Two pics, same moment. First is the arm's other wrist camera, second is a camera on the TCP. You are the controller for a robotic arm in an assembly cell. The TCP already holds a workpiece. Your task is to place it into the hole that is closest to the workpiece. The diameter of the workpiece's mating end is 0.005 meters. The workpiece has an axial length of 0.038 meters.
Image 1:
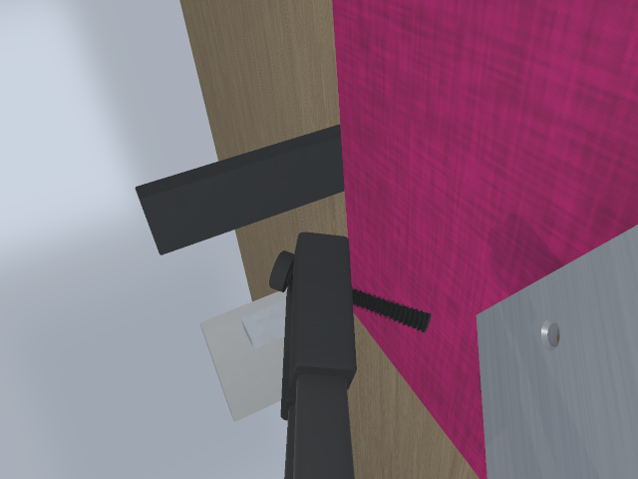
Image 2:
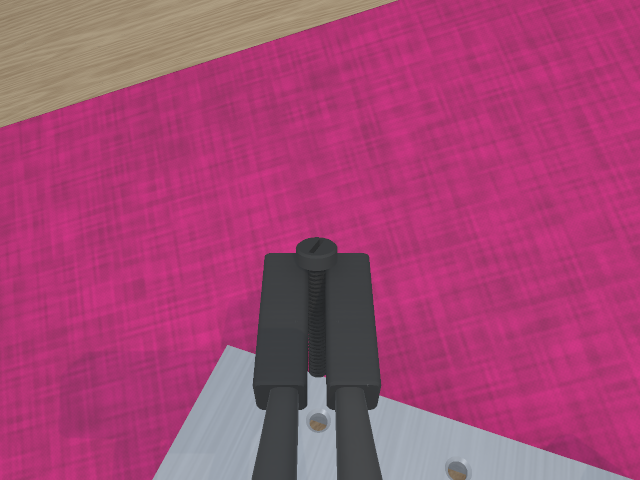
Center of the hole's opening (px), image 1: [550, 334]
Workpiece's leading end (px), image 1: [427, 323]
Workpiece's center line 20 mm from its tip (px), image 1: [345, 293]
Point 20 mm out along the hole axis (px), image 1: [469, 326]
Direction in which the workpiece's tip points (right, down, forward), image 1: [0.94, 0.33, -0.11]
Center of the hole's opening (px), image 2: [318, 420]
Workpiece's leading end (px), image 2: [318, 371]
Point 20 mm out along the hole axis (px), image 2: [318, 389]
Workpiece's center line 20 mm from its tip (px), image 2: [317, 309]
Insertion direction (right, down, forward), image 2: [0.00, 0.69, 0.72]
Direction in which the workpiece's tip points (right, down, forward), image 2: [0.01, 0.88, 0.47]
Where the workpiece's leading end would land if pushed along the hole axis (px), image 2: [317, 420]
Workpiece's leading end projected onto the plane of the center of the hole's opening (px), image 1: [550, 335]
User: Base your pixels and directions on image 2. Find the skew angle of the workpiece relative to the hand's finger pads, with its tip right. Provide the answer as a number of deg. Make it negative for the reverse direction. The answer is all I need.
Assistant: 1
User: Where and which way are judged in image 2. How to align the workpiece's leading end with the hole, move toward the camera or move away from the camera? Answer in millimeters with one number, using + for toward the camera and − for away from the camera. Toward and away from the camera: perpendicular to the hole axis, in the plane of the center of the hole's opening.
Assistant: -0.1
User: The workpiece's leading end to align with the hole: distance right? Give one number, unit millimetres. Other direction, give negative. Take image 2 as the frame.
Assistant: 0.1
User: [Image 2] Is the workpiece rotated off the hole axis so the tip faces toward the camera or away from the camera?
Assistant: Toward
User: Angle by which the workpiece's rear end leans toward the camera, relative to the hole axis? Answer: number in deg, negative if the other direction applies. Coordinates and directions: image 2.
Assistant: -18
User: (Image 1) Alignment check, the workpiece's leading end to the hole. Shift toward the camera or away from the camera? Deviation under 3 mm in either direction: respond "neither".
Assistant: neither
